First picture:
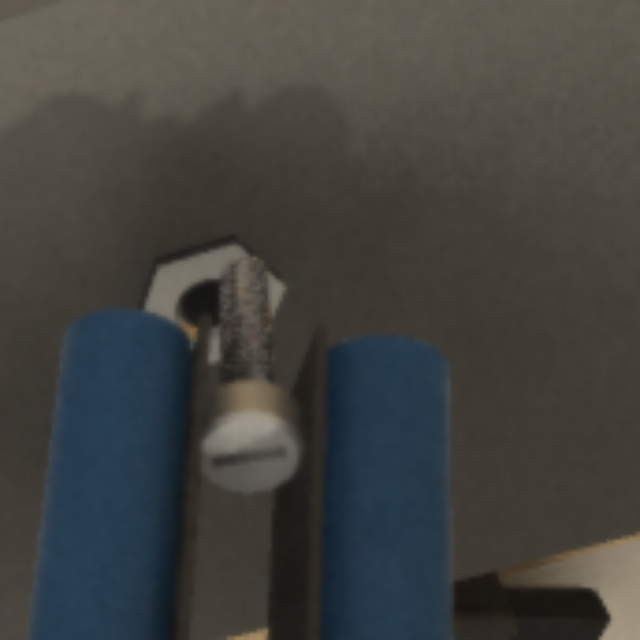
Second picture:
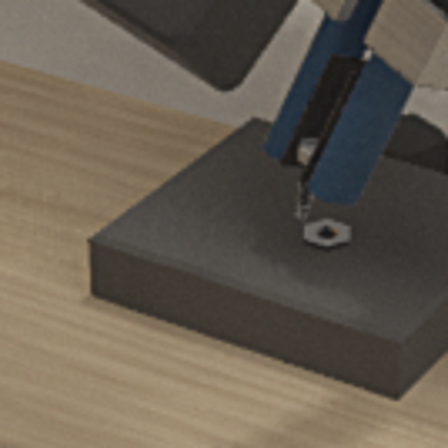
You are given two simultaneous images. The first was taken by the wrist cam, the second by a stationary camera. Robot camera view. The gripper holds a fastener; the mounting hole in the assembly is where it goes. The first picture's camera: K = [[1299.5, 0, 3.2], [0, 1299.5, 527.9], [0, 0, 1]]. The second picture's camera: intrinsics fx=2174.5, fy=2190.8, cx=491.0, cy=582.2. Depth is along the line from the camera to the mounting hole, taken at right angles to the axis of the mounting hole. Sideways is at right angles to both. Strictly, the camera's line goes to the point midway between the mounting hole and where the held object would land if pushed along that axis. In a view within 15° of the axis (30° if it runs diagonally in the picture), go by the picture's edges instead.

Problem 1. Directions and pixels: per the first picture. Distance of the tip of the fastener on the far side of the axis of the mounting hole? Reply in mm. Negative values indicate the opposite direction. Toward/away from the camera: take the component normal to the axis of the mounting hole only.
-8
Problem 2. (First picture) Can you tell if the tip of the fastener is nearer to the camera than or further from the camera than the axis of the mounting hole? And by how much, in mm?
Nearer, 8 mm
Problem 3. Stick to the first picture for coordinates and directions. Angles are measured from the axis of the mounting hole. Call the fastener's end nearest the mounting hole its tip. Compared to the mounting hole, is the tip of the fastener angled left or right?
Right.
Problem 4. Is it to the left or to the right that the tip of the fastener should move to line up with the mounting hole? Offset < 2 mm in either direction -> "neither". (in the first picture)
Left
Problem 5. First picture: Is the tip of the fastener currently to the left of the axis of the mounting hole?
No
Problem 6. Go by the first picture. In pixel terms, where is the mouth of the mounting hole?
(210, 309)
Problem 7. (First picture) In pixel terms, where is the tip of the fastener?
(244, 275)
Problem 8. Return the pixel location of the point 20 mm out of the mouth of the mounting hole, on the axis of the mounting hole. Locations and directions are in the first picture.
(256, 454)
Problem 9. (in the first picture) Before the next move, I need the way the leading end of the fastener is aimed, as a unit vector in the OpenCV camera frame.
[0.12, -0.71, 0.69]
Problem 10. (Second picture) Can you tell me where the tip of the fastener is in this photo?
(301, 215)
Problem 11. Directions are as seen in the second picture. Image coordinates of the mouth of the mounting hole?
(326, 232)
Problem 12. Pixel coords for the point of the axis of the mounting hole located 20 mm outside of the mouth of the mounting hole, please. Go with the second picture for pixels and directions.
(327, 163)
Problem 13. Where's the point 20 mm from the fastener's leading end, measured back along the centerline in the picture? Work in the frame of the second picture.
(313, 151)
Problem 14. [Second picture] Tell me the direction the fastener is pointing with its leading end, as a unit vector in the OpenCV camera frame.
[-0.22, 0.69, 0.69]
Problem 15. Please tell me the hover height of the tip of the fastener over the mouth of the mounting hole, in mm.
8 mm
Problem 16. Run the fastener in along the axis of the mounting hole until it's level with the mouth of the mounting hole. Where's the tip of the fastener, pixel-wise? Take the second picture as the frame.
(301, 242)
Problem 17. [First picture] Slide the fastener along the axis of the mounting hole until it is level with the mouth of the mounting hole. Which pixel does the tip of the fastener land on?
(226, 224)
